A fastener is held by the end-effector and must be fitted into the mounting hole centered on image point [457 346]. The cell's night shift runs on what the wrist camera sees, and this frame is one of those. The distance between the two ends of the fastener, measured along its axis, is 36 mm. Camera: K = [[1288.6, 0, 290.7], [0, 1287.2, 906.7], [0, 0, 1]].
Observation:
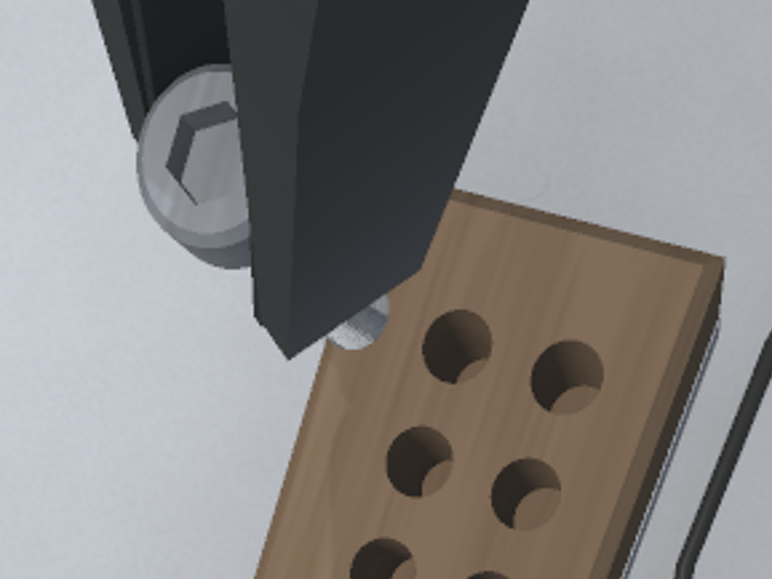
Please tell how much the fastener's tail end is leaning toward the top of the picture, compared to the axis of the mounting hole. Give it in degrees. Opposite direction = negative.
-2
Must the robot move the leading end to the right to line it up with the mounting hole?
yes
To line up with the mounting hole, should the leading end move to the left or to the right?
right
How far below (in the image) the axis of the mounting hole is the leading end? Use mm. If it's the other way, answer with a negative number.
+6.3
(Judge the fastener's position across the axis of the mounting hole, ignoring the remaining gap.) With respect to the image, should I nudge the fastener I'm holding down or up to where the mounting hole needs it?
up
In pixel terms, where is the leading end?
(354,312)
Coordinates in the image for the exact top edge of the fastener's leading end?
(354,273)
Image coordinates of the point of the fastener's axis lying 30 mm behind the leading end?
(241,187)
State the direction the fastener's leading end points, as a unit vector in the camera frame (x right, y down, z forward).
[0.27, -0.19, 0.94]
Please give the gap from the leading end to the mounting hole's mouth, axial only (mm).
37.7 mm
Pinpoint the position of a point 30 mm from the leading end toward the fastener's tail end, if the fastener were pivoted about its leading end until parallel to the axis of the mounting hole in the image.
(234,170)
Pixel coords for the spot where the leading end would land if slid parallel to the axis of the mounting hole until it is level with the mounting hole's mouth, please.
(436,409)
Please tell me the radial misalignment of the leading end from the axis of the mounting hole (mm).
6.6 mm
